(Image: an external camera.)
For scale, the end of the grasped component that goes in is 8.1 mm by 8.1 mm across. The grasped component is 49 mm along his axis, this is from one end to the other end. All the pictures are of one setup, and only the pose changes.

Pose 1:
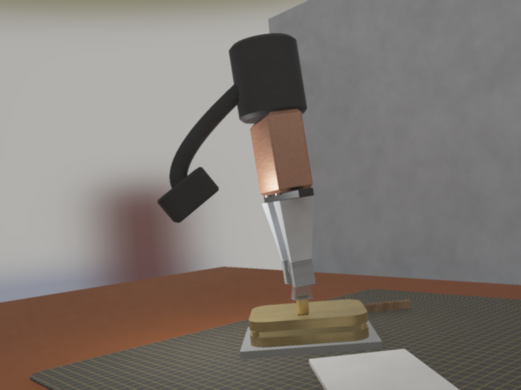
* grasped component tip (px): (303, 313)
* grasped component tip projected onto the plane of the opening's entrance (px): (303, 314)
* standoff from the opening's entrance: 0.3 mm

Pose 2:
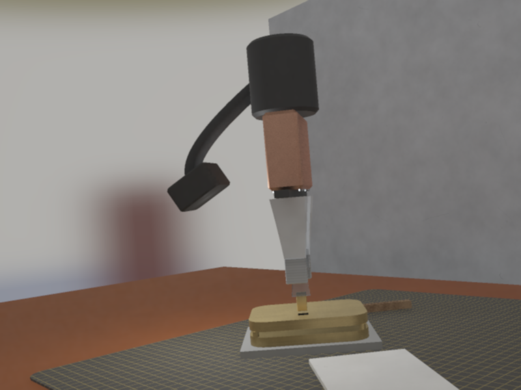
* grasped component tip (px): (302, 310)
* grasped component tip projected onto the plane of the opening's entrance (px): (302, 312)
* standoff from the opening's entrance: 1.8 mm

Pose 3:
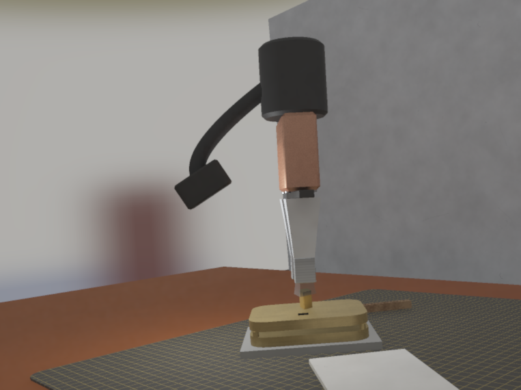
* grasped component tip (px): (306, 307)
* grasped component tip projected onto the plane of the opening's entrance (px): (306, 308)
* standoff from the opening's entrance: 0.9 mm

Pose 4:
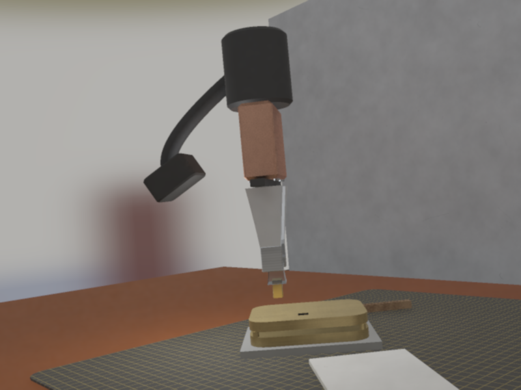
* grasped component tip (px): (278, 296)
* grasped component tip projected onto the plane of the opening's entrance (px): (279, 310)
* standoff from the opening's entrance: 11.9 mm

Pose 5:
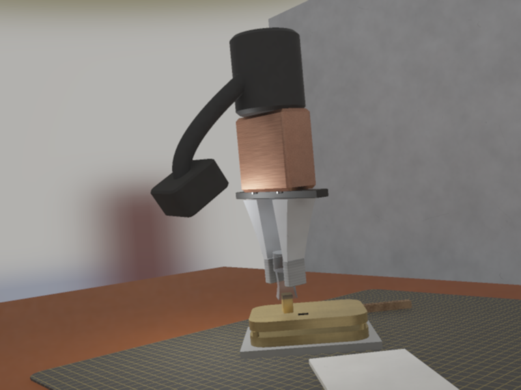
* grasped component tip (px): (287, 311)
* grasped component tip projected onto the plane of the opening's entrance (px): (288, 314)
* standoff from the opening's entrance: 2.4 mm
